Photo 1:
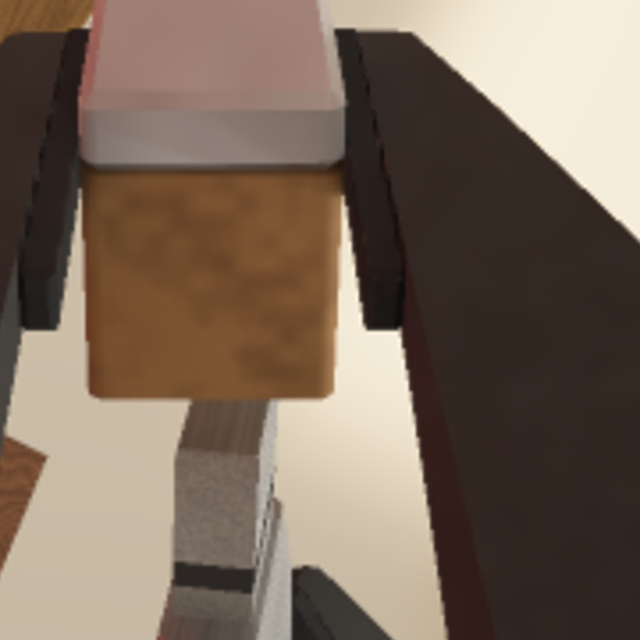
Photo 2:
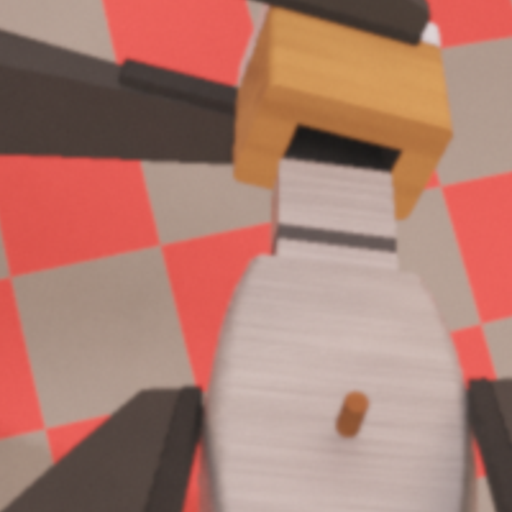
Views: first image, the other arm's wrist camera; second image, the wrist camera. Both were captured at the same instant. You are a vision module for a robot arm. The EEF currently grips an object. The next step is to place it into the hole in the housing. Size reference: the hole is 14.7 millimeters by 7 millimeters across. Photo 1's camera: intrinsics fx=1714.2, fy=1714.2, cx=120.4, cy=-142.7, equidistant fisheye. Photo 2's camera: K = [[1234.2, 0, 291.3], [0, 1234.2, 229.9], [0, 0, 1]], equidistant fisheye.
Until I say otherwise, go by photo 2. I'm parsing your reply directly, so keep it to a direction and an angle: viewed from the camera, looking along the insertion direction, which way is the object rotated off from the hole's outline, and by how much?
counterclockwise 8°
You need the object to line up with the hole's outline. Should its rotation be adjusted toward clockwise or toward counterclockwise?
It should be adjusted toward clockwise.
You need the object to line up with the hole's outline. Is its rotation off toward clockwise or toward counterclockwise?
It's off toward counterclockwise.
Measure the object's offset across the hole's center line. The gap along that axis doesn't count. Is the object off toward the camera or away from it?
toward
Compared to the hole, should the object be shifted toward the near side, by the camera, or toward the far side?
Toward the far side, 2.2 mm.
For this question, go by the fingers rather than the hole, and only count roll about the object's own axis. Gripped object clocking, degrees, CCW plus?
-12°
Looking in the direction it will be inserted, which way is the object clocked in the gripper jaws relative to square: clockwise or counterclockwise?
Clockwise
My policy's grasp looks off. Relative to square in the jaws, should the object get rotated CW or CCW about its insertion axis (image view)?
CCW
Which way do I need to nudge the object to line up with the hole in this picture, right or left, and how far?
Right, 1.5 mm
